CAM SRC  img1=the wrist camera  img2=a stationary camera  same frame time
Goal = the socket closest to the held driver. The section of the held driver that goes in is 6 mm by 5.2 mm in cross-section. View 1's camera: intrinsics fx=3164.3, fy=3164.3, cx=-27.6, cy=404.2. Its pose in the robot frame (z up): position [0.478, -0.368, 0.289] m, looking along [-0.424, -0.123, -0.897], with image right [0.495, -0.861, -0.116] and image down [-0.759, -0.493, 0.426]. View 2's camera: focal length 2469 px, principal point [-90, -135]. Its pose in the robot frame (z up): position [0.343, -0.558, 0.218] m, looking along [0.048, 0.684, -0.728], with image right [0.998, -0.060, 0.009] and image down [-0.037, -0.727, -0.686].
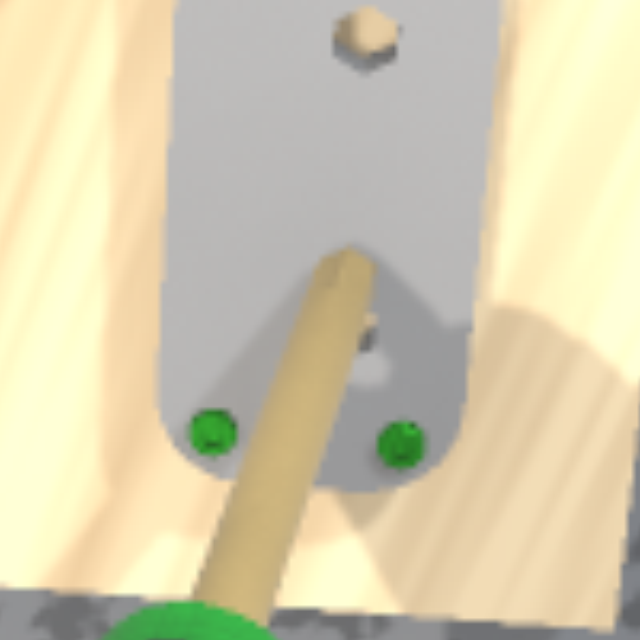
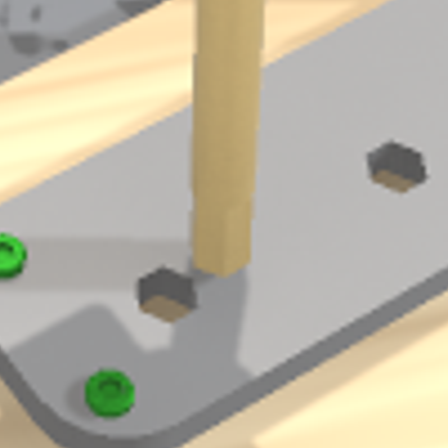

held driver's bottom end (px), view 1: [347, 275]
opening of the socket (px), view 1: [344, 330]
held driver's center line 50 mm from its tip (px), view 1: [260, 520]
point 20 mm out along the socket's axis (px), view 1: [341, 424]
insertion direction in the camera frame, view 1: [0.12, -0.43, 0.90]
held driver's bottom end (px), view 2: [219, 255]
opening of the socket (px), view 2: [166, 294]
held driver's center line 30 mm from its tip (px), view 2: [229, 29]
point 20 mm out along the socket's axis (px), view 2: [185, 168]
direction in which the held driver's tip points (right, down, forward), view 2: [0.05, 0.76, 0.65]
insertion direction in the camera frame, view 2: [-0.01, 0.69, 0.73]
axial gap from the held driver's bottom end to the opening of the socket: 1.6 mm
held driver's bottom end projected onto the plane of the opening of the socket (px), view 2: [218, 264]
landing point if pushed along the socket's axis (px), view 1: [347, 269]
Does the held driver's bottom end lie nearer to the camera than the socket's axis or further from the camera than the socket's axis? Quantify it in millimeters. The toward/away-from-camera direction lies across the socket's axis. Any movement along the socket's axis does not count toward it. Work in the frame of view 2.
further, 4.4 mm
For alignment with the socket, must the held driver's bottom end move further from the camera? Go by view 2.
no
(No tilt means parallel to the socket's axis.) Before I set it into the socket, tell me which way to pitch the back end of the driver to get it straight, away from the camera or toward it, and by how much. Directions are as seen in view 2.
Toward the camera by 5°
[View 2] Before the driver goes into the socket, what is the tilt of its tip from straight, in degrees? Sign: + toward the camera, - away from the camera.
+5°
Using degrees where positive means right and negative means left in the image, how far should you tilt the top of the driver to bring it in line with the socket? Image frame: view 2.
5°
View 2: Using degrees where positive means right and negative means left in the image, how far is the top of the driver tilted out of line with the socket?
-5°
